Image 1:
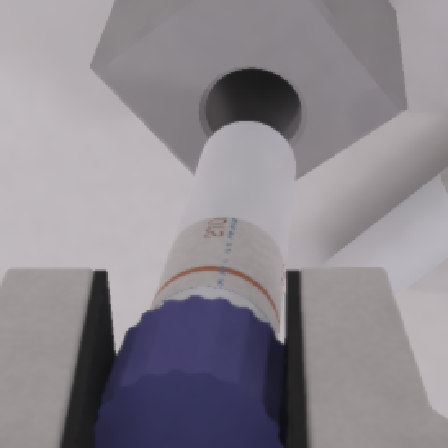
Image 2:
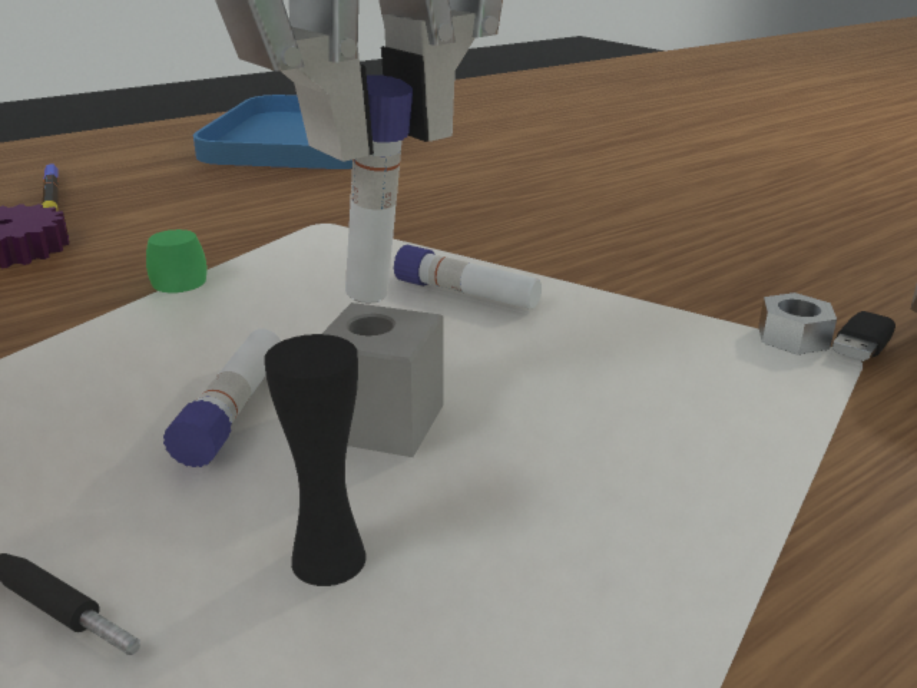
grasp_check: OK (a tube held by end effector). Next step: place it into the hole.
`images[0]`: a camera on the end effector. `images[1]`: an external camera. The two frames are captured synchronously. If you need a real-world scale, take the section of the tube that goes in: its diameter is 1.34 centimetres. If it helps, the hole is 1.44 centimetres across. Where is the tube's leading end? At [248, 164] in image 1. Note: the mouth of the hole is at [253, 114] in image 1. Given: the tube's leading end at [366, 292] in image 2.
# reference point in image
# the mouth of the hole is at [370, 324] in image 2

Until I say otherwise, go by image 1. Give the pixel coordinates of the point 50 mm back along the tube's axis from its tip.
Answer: [209, 348]
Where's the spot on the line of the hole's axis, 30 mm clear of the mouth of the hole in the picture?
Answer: [240, 233]
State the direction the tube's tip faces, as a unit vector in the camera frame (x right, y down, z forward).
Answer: [0.04, -0.42, 0.91]
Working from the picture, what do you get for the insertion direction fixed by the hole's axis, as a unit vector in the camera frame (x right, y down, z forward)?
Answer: [0.02, -0.58, 0.81]
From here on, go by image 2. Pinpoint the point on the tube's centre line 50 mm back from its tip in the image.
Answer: [377, 145]
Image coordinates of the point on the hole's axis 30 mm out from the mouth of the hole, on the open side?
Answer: [366, 236]
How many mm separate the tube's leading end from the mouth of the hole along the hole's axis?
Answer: 10.2 mm
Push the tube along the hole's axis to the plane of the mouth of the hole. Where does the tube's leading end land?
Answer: [367, 321]
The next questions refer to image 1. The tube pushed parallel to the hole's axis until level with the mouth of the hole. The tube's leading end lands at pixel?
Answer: [252, 127]
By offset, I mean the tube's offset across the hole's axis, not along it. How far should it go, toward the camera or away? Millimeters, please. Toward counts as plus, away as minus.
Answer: +2.1 mm
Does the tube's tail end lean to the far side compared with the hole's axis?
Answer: no
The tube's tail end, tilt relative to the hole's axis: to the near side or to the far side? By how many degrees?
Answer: near side, 10 degrees
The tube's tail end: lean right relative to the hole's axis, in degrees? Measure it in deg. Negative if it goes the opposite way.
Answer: -2
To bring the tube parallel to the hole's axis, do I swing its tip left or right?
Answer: left
